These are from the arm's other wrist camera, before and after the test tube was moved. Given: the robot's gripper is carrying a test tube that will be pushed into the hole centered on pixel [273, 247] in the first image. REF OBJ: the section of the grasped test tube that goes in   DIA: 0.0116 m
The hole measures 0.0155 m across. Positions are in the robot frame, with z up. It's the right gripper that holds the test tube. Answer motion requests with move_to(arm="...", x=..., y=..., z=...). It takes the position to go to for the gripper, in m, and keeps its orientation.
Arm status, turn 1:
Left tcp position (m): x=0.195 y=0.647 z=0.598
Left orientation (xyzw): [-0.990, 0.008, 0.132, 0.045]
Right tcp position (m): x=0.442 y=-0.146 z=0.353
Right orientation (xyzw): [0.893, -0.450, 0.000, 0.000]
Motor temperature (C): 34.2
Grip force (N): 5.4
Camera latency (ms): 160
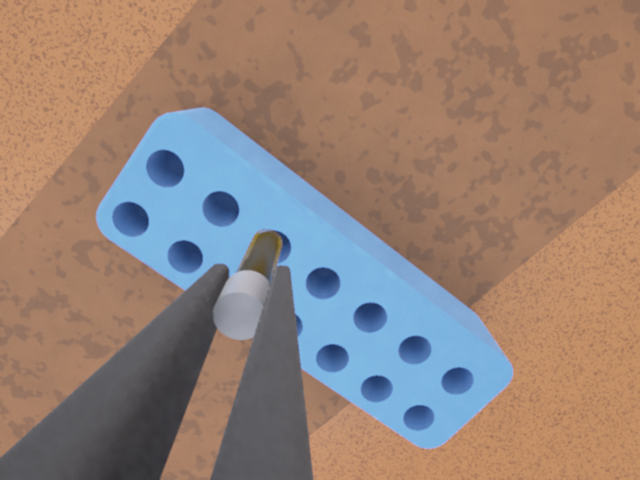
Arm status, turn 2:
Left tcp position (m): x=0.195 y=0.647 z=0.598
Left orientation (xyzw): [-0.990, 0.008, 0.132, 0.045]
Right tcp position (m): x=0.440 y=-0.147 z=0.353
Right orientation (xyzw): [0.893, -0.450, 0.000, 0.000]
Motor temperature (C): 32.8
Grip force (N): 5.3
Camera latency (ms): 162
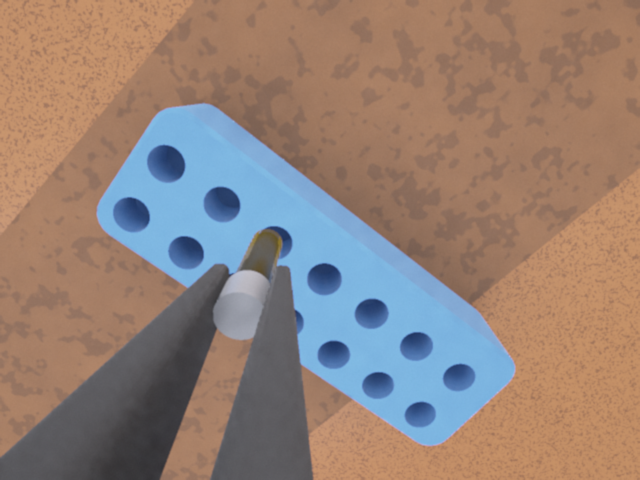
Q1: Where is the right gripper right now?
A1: x=0.440 y=-0.147 z=0.353
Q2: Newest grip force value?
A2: 5.3 N
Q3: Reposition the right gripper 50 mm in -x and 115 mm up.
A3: move_to(arm="right", x=0.390, y=-0.147, z=0.468)
